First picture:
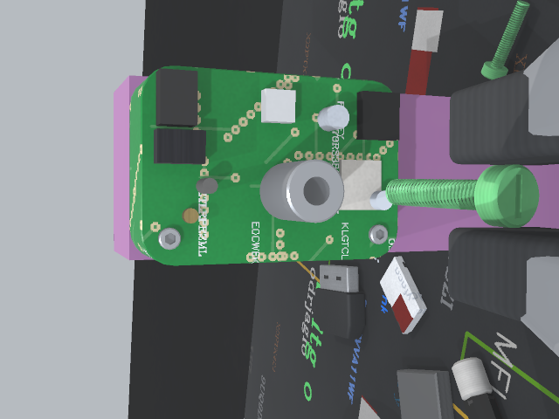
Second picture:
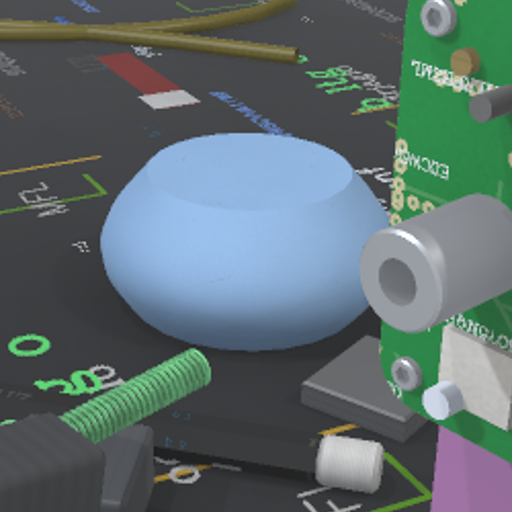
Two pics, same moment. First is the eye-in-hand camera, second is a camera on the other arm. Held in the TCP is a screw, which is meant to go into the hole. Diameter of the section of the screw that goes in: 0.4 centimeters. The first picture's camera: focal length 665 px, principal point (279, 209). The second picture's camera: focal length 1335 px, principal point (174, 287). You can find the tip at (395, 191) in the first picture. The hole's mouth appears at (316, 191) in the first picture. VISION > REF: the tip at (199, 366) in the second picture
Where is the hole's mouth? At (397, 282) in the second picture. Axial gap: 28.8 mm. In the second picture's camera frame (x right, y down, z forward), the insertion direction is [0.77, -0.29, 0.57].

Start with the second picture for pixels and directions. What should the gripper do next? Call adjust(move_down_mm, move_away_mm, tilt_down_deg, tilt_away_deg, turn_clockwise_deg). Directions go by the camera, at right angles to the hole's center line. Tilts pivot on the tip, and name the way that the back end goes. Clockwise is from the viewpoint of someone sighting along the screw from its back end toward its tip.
adjust(0.2, -0.2, -4, -5, 0)
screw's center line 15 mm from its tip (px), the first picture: (465, 194)
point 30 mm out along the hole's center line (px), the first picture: (400, 190)
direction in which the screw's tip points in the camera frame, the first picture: [-0.45, -0.05, 0.89]
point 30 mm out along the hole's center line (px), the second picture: (191, 371)
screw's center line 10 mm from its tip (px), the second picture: (118, 408)
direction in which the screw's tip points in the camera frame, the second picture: [0.78, -0.37, 0.50]
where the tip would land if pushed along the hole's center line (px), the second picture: (395, 281)
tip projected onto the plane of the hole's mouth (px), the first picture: (316, 192)
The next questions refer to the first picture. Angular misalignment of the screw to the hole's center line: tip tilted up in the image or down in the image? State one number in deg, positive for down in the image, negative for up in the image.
-1
